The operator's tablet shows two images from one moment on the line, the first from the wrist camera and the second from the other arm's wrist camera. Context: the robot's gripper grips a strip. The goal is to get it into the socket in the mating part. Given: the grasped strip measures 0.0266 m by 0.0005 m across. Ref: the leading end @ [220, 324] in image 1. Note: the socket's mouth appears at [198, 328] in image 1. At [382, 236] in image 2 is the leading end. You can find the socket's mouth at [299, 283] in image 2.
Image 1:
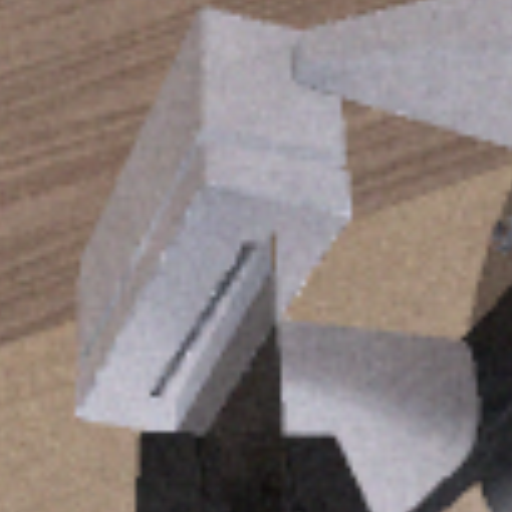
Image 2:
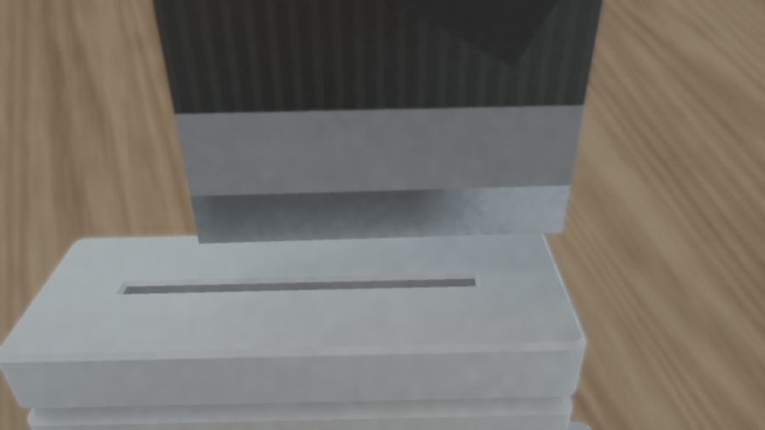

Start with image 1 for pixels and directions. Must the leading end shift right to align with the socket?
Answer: No
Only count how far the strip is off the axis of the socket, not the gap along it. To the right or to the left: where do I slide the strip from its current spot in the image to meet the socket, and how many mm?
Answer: To the left, 2 mm
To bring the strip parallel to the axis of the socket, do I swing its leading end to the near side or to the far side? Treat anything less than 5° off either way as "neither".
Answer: neither
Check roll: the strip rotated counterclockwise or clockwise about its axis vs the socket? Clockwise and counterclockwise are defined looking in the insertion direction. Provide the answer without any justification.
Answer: Counterclockwise
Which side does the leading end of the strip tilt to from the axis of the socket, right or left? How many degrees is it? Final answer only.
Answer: 1° right
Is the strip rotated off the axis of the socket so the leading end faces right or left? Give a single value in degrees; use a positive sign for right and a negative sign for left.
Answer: 1
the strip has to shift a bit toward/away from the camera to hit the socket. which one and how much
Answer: away, 6 mm
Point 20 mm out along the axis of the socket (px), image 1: [202, 500]
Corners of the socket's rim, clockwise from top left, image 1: [245, 245], [255, 247], [158, 399], [149, 397]
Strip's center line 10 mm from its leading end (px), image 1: [222, 410]
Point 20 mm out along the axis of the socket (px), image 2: [267, 20]
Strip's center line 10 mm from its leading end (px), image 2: [381, 108]
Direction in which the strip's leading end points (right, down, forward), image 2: [0.00, 0.85, 0.53]
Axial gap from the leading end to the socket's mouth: 4 mm
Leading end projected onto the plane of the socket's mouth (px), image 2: [383, 279]
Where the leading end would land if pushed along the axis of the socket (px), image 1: [219, 290]
